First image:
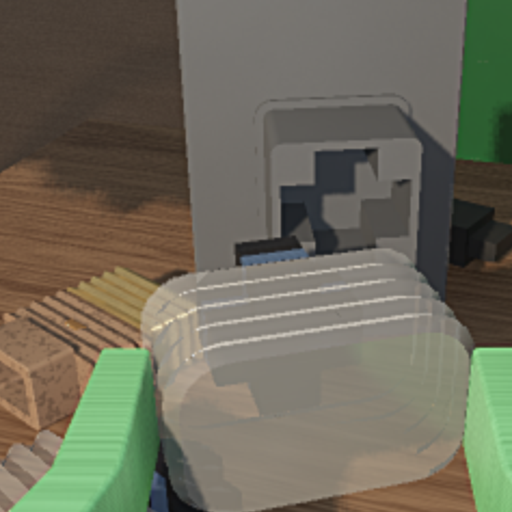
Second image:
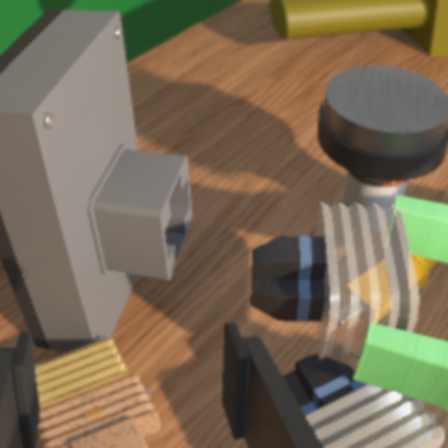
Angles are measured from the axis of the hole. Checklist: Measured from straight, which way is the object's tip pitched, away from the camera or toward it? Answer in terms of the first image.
The tip is pitched 3° toward the camera.

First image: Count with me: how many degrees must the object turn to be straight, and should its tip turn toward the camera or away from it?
3 degrees, away from the camera.

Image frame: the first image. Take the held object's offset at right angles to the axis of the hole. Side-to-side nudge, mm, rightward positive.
22 mm

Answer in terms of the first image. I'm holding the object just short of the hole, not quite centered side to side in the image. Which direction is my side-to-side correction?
Rightward.

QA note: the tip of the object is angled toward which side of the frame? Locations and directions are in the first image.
Left

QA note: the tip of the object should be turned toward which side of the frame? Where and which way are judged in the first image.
Right

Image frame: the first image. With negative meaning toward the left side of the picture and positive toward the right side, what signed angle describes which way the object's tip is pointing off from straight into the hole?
-9°
